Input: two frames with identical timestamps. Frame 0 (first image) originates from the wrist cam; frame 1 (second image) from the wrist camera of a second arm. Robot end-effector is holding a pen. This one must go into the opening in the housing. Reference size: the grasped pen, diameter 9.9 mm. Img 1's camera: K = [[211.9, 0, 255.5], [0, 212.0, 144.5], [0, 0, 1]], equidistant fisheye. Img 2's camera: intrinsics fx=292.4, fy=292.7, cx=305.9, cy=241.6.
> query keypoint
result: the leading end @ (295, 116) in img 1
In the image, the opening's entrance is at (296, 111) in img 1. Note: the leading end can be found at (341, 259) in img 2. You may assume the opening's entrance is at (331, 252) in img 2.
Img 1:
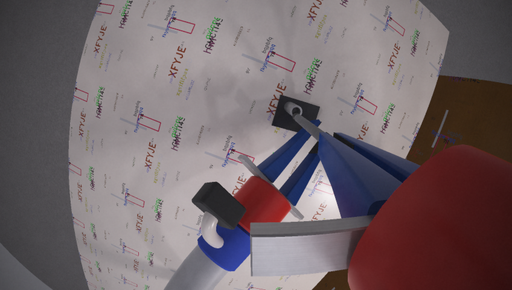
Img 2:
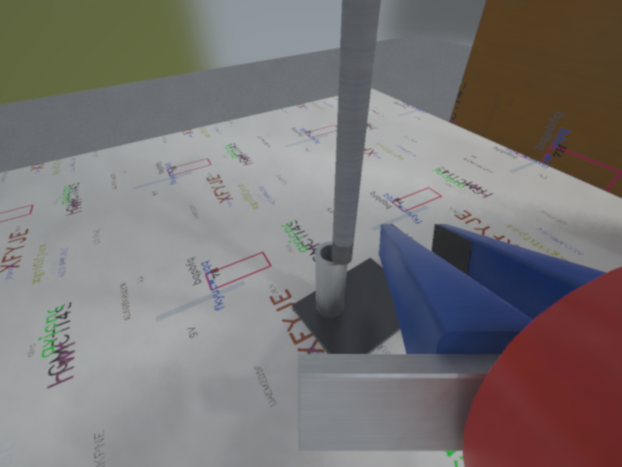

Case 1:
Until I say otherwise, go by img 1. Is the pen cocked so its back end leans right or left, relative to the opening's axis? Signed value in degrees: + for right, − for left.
0
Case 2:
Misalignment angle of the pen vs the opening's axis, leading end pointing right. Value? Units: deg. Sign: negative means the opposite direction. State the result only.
0
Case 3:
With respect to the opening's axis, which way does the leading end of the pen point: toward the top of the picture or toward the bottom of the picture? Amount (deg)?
0°
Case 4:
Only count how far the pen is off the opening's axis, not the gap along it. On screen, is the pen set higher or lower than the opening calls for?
lower
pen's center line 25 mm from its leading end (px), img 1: (300, 119)
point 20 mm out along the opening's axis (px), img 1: (299, 114)
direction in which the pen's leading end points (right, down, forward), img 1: [-0.04, -0.30, 0.95]
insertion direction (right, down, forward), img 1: [-0.04, -0.30, 0.95]
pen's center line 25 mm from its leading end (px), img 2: (344, 220)
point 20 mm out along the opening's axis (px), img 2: (332, 222)
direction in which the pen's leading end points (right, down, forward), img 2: [0.03, 0.71, 0.70]
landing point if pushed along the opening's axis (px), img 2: (341, 259)
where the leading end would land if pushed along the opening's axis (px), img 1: (295, 116)
